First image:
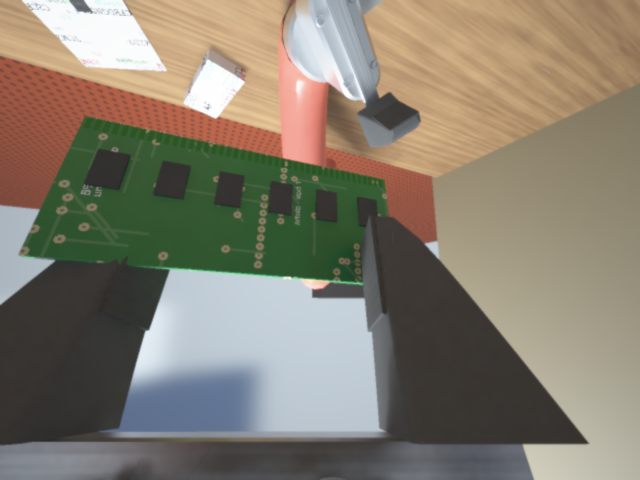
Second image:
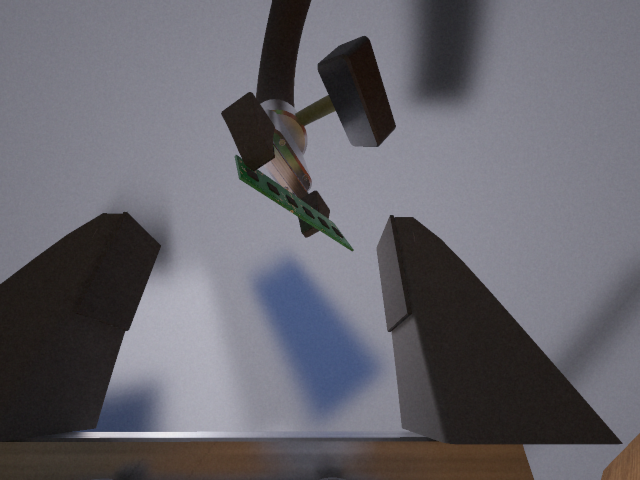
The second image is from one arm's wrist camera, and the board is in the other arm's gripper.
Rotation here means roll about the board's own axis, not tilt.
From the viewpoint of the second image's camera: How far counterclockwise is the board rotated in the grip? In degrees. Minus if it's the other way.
17
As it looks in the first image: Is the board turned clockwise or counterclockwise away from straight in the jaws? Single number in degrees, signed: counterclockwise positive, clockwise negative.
-17
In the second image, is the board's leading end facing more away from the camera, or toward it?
toward
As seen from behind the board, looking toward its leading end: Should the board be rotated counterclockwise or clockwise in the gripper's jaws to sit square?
counterclockwise
